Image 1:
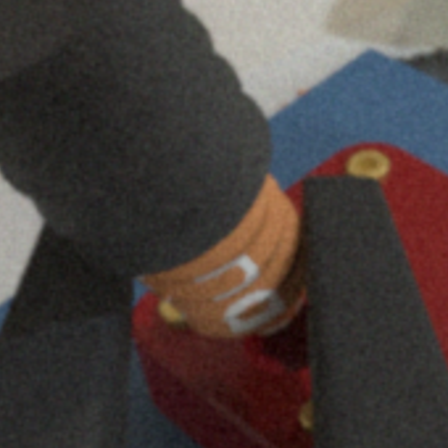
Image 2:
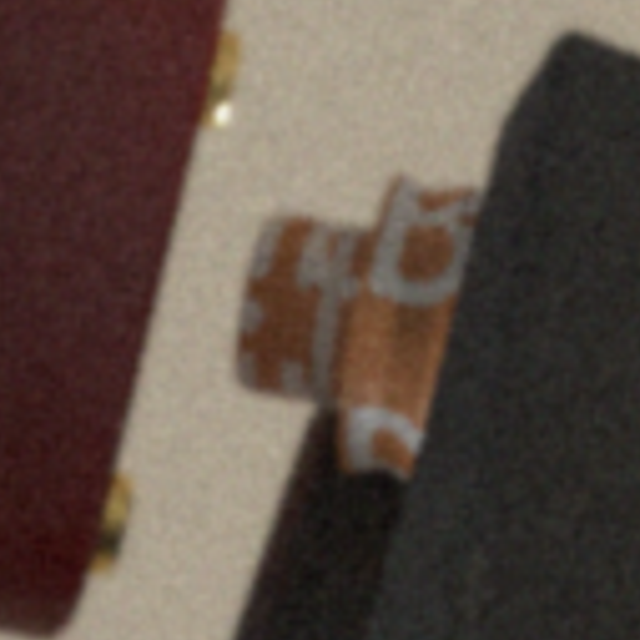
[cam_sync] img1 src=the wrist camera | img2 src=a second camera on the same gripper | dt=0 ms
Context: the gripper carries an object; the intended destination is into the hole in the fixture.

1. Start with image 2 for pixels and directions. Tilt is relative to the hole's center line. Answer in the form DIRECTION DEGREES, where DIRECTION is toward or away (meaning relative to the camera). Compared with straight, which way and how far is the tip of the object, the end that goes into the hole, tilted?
away 19
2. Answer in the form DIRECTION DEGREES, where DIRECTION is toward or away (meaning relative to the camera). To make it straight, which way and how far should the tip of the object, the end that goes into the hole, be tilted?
toward 19
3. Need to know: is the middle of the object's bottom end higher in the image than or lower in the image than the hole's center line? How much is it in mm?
Higher, 1 mm
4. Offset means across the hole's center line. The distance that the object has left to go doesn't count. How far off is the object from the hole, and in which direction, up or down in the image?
1 mm up
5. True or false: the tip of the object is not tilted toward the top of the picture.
True
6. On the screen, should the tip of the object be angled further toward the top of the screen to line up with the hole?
Yes
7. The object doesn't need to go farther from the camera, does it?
Yes, it does.
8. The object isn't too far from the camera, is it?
No, it isn't.
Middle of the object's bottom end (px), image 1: (265, 295)
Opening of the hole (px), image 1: (286, 335)
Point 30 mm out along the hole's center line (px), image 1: (240, 87)
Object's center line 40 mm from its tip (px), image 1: (42, 26)
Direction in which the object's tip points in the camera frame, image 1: [0.38, 0.54, 0.75]
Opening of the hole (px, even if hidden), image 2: (133, 297)
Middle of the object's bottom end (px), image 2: (257, 300)
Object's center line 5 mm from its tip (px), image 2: (364, 319)
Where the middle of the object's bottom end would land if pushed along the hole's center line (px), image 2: (141, 272)
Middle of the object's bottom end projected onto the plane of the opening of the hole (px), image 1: (273, 334)
